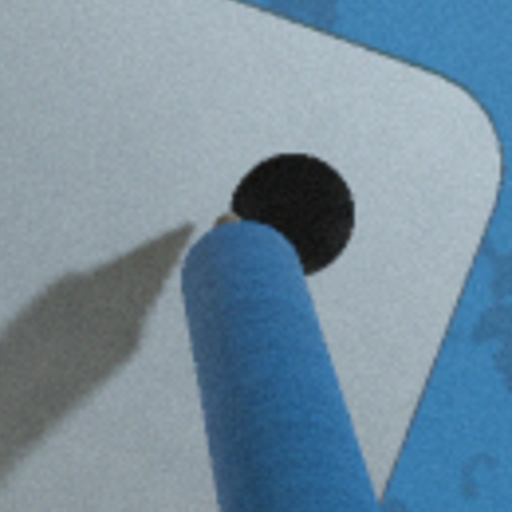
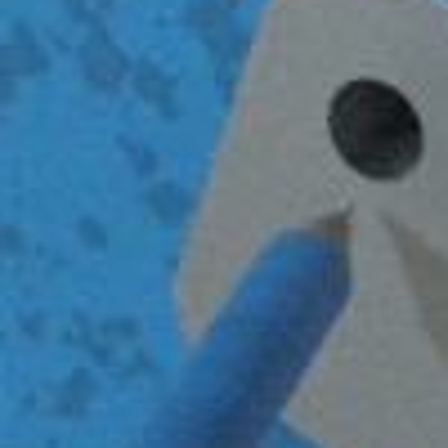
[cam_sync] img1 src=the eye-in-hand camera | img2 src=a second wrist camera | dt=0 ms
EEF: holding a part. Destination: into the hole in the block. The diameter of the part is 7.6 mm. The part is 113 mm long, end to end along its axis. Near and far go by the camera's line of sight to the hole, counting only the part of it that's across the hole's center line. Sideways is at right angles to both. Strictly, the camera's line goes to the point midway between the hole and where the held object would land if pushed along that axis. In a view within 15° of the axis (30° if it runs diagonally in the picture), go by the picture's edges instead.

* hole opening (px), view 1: (292, 215)
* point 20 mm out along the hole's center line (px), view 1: (340, 240)
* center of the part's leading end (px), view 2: (349, 205)
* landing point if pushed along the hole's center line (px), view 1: (219, 212)
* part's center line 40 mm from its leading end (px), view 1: (288, 469)

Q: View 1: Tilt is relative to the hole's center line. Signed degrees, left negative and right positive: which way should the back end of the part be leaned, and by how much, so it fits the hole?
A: +2°

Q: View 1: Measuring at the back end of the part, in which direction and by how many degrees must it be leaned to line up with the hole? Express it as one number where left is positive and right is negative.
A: -2°
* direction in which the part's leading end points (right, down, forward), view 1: [0.03, -0.33, 0.94]
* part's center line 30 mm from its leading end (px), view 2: (228, 393)
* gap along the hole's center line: 3.8 mm
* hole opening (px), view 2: (375, 130)
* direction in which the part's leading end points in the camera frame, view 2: [0.36, -0.31, 0.88]
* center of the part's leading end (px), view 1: (225, 216)
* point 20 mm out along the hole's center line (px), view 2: (239, 221)
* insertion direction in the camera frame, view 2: [0.58, -0.25, 0.77]
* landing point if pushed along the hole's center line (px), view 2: (372, 188)

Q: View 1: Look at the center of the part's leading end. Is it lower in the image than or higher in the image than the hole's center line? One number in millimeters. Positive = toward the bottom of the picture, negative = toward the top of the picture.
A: -0.2

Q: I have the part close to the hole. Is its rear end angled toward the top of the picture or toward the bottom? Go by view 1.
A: Bottom

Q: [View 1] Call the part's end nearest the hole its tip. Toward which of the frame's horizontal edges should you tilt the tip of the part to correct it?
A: Toward the bottom edge

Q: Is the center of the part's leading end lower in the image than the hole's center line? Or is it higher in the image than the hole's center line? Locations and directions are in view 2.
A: lower

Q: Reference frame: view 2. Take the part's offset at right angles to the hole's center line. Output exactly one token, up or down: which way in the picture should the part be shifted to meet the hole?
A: up
